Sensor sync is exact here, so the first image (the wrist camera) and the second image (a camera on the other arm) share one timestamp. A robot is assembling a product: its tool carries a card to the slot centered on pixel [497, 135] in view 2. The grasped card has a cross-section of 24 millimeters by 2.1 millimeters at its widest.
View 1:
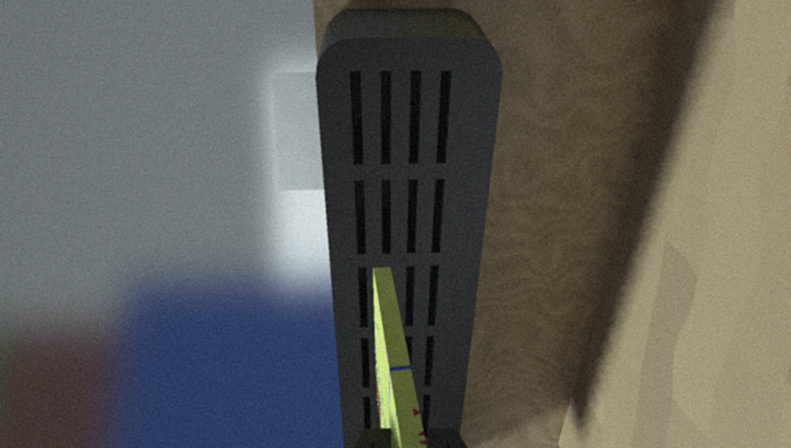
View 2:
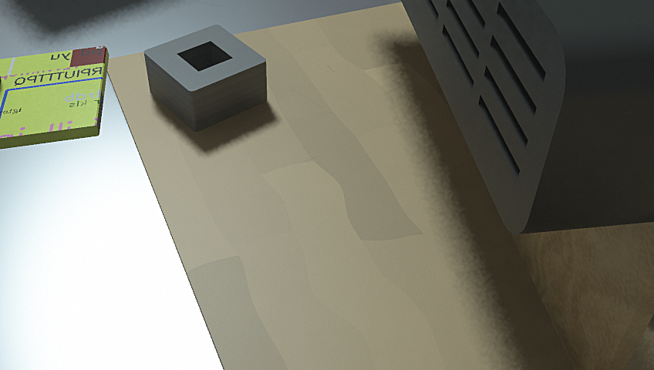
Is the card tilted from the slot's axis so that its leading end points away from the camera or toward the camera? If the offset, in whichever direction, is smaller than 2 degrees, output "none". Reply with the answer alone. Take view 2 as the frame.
Toward

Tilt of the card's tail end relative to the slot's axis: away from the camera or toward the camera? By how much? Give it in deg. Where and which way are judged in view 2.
3.2 degrees away

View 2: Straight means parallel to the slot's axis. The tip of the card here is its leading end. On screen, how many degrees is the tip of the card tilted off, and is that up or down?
3.8°, up

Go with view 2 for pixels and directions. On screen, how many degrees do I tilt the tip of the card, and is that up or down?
3.8°, down

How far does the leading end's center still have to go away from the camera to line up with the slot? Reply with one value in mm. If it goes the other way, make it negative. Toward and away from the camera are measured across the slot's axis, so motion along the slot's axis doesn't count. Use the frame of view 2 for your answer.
10.4

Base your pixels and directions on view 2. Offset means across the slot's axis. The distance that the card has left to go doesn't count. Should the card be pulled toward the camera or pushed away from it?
pushed

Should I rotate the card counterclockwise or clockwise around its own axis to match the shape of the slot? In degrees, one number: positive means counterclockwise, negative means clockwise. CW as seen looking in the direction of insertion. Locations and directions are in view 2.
-0.4

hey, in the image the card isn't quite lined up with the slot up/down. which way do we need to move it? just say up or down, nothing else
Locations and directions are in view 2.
down

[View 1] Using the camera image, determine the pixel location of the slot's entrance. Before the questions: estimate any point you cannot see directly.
[443, 119]

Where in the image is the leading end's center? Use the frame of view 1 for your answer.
[382, 336]

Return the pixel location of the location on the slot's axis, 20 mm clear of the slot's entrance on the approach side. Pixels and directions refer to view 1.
[454, 155]

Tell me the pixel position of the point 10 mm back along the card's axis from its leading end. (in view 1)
[392, 397]

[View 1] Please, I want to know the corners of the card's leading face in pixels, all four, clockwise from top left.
[373, 267], [390, 265], [391, 393], [376, 395]

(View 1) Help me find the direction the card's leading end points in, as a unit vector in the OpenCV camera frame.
[-0.13, -0.56, 0.82]

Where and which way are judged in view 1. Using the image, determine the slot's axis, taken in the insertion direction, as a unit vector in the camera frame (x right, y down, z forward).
[-0.05, -0.56, 0.83]

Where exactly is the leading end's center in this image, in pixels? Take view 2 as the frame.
[103, 87]

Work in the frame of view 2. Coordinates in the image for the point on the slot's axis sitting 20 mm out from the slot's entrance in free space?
[399, 142]

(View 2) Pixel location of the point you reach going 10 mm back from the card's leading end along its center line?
[43, 95]

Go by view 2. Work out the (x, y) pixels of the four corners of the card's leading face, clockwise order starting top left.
[106, 45], [109, 55], [99, 135], [96, 125]

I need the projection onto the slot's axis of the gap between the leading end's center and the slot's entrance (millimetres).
73.3

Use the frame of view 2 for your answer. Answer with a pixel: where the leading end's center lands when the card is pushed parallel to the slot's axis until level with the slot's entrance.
[515, 62]

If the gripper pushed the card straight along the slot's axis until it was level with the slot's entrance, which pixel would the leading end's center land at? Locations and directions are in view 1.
[374, 119]

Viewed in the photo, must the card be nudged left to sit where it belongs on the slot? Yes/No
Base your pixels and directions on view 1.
No
